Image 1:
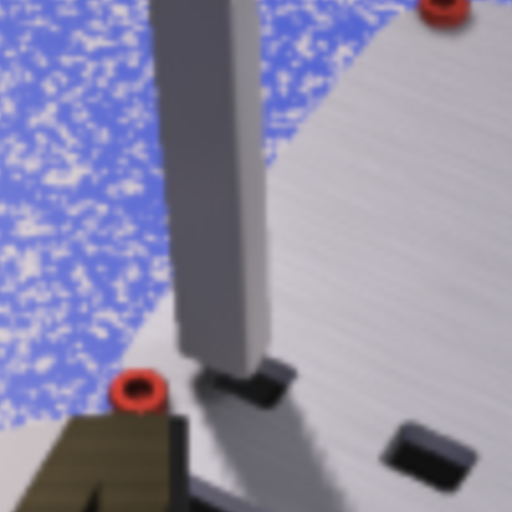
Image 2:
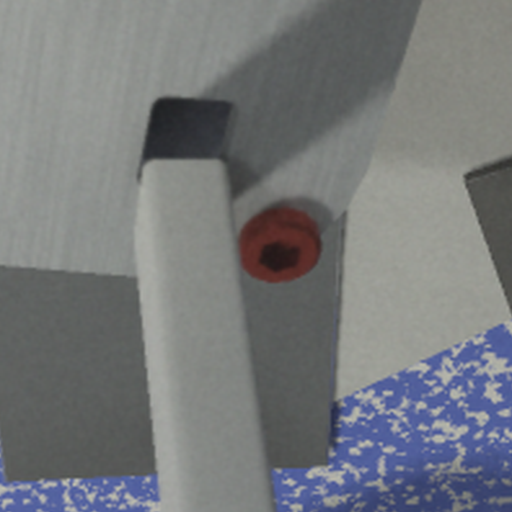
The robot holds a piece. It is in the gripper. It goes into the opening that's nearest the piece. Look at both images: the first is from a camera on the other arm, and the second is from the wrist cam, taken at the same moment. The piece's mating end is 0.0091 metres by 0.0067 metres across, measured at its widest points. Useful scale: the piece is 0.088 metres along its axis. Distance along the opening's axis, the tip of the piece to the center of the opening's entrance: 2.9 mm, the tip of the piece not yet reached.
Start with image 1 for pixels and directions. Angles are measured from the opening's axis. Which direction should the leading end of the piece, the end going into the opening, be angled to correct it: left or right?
left
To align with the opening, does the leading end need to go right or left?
Right
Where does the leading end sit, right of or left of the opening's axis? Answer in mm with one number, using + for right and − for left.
-2.8
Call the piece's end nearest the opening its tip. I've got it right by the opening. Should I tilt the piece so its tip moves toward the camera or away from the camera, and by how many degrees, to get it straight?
Tip toward the camera, 3°
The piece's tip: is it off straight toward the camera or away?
Away, by 3°.
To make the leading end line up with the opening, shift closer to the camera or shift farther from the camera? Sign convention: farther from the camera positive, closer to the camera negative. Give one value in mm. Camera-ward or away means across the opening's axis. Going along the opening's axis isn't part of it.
-1.8
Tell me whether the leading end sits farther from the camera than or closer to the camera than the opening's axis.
Farther
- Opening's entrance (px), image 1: [250, 375]
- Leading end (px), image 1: [224, 346]
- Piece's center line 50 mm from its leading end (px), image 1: [205, 31]
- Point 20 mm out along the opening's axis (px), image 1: [250, 255]
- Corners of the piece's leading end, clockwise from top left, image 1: [202, 310], [275, 339], [247, 383], [174, 354]
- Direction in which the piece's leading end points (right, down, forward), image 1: [0.05, 0.66, 0.75]
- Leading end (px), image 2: [179, 201]
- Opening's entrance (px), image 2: [186, 146]
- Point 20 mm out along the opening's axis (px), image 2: [193, 318]
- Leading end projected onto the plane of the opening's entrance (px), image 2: [178, 178]
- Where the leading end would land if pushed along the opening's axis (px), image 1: [224, 362]
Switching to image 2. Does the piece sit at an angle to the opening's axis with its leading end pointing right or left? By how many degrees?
Left, 3°
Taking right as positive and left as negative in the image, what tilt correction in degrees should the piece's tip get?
3°
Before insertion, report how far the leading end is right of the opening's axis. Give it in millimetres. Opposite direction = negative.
-0.8
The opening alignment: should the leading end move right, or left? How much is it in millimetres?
Right, 0.8 mm
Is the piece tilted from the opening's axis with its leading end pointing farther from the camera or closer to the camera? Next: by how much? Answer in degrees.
Closer, 1°
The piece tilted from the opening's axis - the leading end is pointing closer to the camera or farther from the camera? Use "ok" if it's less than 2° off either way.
ok
